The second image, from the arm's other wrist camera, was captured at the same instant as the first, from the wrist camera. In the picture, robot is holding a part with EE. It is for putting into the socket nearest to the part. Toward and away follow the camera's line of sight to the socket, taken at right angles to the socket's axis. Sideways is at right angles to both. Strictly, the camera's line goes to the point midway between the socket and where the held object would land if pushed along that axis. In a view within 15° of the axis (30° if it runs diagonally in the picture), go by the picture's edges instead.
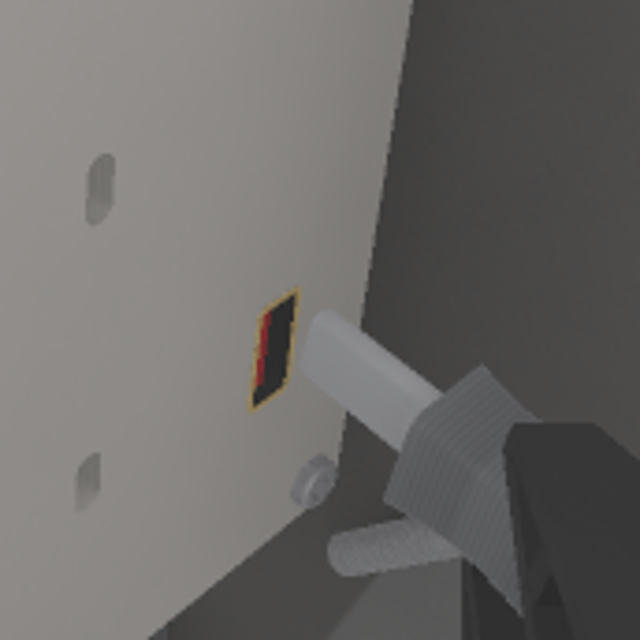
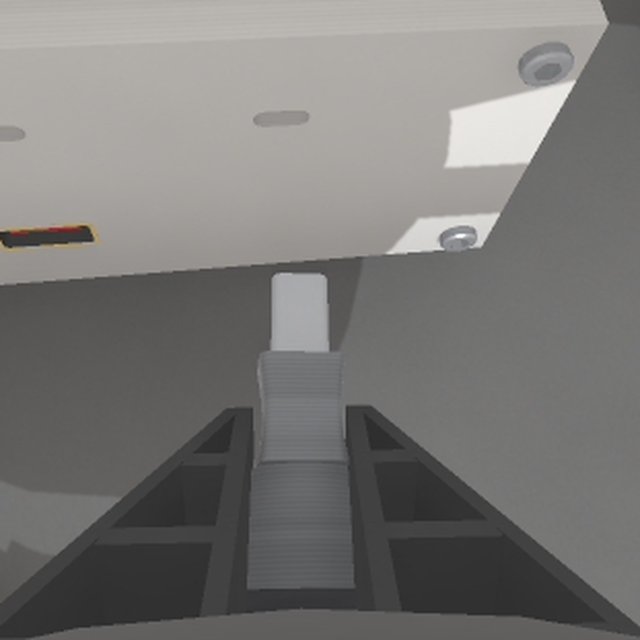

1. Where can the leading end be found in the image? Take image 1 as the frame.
[314, 338]

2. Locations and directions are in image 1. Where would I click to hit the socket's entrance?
[100, 189]

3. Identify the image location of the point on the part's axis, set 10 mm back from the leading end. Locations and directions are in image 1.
[437, 436]

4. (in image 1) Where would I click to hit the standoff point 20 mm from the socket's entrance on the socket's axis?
[304, 330]

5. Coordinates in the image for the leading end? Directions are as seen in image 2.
[299, 277]

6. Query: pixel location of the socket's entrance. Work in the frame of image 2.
[281, 118]

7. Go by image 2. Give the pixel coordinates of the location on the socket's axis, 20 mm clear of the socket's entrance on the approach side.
[300, 270]

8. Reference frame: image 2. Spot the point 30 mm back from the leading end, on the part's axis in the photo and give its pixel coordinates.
[302, 582]

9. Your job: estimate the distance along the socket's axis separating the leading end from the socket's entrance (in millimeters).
20.8 mm

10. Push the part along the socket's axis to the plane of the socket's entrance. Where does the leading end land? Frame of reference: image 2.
[280, 119]

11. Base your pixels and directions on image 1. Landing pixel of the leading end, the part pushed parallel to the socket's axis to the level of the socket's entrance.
[100, 191]

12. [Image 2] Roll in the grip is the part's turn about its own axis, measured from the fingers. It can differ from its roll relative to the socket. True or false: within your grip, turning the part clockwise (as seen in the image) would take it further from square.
True

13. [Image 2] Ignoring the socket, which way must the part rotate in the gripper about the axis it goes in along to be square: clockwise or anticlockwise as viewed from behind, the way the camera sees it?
anticlockwise

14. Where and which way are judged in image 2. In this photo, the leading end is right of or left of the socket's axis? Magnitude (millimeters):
left, 0.2 mm

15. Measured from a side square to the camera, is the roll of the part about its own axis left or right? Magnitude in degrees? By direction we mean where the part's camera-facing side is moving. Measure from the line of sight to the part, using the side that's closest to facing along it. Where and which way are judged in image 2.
right, 5.0°

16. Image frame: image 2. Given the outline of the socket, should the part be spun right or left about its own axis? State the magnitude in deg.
left, 1.8°

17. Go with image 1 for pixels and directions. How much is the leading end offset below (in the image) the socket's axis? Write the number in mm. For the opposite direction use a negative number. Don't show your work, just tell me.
0.1
